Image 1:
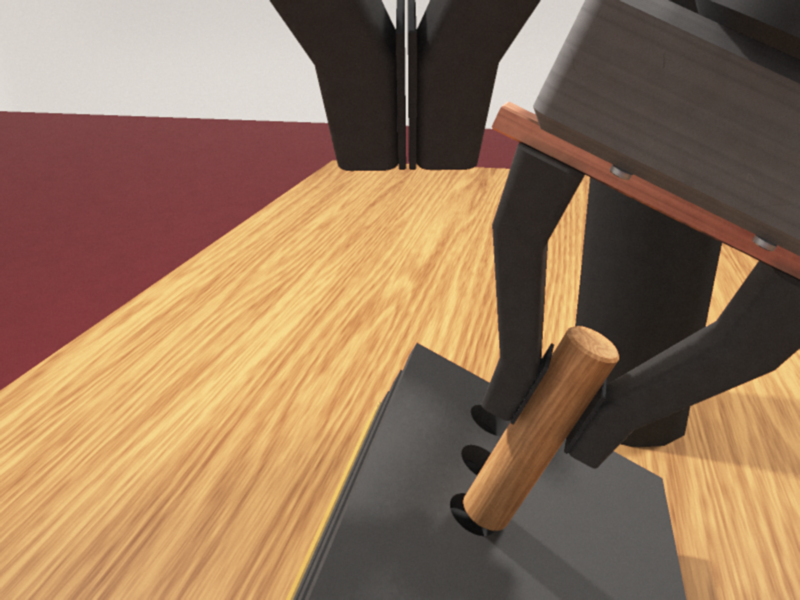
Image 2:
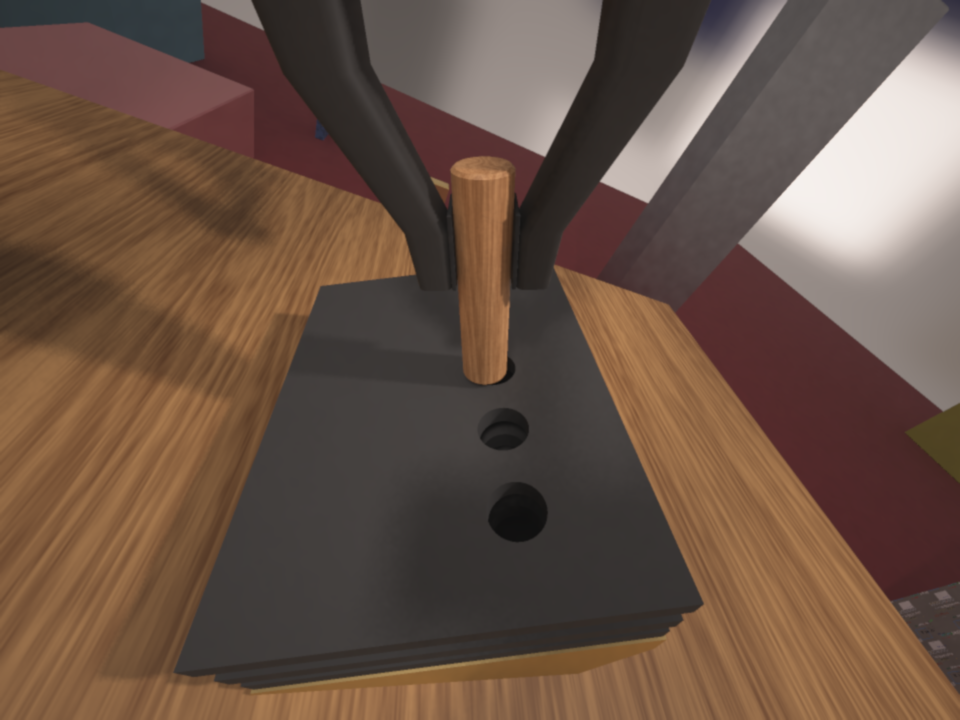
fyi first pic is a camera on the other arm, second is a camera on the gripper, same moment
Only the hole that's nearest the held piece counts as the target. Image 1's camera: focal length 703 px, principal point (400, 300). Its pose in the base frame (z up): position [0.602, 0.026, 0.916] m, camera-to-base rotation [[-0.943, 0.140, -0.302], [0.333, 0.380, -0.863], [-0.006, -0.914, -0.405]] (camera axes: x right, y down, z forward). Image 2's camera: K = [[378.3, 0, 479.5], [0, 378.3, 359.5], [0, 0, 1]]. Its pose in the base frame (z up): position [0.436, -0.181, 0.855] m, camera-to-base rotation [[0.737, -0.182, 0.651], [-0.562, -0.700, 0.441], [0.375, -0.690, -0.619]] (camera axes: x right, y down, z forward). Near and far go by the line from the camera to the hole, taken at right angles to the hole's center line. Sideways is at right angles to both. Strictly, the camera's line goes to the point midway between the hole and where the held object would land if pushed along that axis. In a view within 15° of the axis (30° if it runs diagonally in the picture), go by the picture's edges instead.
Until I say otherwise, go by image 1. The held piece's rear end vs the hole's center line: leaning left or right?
left

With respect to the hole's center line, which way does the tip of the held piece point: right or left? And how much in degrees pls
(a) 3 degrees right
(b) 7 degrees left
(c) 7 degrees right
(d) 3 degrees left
a

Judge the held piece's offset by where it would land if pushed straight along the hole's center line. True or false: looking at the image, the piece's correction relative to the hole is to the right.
False

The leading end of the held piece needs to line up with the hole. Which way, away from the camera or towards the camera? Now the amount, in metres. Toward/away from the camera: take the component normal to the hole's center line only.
0.003 m towards
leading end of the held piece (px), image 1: (485, 512)
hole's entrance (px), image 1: (472, 514)
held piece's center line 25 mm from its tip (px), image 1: (522, 454)
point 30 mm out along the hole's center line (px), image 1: (523, 446)
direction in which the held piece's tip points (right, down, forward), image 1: [-0.37, 0.81, 0.46]
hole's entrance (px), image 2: (493, 368)
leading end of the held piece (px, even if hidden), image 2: (484, 370)
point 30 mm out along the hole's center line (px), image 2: (487, 299)
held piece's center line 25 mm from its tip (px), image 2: (484, 312)
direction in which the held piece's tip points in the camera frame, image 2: [0.02, 0.73, 0.69]
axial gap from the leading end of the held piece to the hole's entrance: 0.001 m
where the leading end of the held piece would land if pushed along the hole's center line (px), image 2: (485, 373)
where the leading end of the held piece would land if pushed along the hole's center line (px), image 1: (482, 515)
